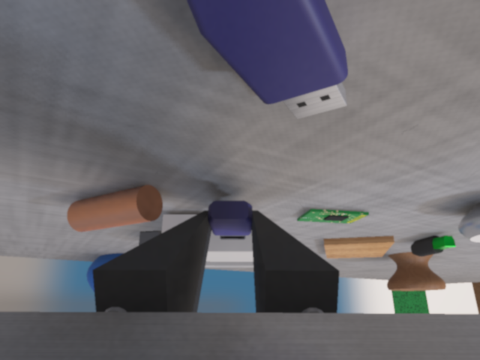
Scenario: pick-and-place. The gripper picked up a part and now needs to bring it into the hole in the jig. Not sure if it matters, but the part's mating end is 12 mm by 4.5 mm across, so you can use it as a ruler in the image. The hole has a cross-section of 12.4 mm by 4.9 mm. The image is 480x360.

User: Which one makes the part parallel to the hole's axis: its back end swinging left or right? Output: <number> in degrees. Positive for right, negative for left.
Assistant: +0.1
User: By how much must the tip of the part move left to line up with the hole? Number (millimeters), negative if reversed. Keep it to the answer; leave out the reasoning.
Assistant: +0.1
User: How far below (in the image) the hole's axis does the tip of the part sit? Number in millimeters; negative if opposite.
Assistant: +0.1
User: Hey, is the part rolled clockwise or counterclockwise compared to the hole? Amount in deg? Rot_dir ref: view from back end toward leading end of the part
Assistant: 0.0°
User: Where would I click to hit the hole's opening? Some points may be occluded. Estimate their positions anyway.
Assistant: [232, 234]
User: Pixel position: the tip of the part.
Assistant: [232, 231]
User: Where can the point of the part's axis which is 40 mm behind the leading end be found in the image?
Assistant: [229, 210]
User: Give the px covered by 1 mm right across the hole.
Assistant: 1.9
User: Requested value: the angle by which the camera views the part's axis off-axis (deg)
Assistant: 12.0°
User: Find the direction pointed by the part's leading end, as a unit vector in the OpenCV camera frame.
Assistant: [0.01, 0.35, 0.94]
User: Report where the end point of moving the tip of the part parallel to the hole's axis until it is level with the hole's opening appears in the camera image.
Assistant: [232, 234]
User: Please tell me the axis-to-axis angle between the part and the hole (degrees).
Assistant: 0.2°
